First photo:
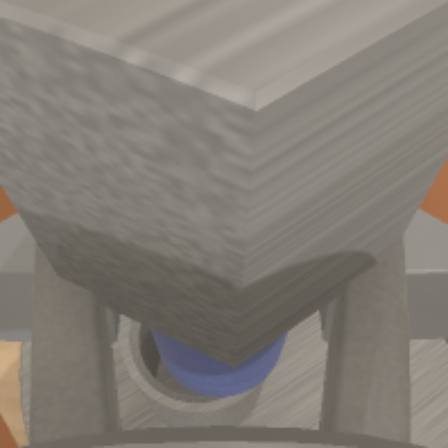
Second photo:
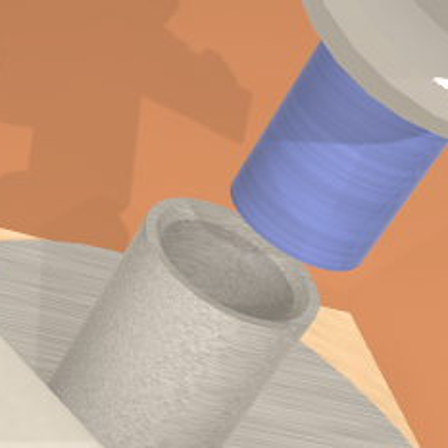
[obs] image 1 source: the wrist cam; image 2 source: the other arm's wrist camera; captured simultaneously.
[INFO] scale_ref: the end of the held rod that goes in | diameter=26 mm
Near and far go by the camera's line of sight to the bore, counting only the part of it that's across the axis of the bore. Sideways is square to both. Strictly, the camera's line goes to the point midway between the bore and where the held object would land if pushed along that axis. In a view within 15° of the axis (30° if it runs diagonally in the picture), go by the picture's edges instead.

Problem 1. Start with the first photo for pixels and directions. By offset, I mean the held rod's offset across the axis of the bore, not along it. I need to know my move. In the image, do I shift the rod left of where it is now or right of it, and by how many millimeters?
Left of it, 5 mm

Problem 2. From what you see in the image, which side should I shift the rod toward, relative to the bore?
The left

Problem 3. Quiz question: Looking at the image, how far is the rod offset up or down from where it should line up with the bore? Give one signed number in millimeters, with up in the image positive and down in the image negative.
-4 mm

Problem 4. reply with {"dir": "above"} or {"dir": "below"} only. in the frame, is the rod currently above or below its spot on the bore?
{"dir": "below"}

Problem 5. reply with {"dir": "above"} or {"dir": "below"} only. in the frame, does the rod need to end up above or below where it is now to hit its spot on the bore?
{"dir": "above"}
